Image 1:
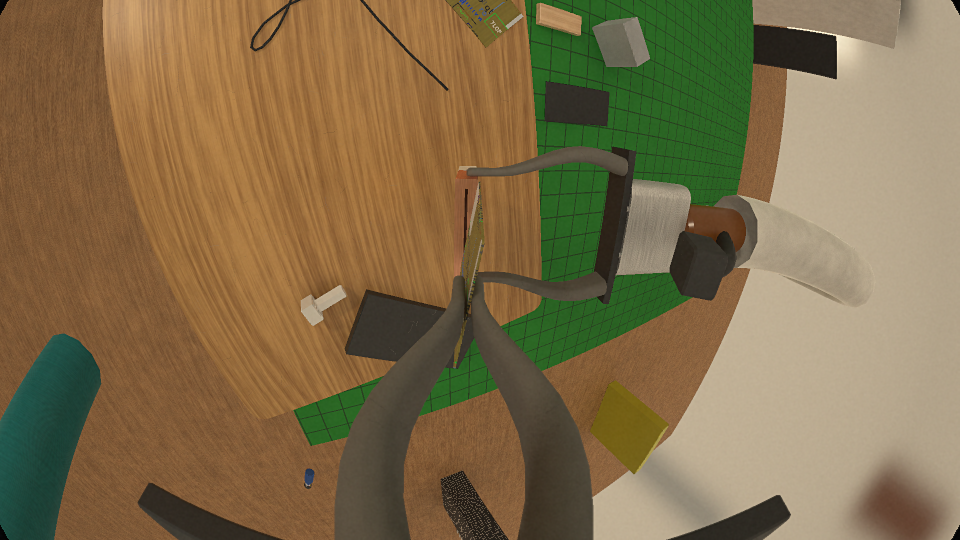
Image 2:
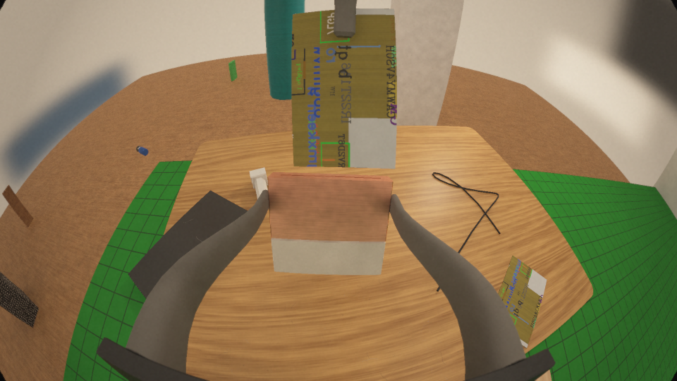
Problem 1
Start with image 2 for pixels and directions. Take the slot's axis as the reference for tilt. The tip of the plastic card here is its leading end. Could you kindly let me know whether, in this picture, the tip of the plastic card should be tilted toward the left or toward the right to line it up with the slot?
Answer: The tip should be tilted toward the left.
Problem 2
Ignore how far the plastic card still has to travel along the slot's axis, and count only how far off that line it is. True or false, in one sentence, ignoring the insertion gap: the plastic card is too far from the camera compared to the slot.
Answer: False, it is not too far from the camera.
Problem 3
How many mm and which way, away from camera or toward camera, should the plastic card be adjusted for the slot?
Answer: 2.4 mm away from the camera.
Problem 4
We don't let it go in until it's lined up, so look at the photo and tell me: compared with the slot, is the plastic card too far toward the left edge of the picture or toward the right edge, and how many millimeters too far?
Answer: Toward the right edge, 6.6 mm
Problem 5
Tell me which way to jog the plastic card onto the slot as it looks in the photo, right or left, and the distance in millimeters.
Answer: Left, 6.6 millimeters
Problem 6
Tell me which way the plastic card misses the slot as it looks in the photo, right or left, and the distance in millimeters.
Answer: Right, 6.6 millimeters
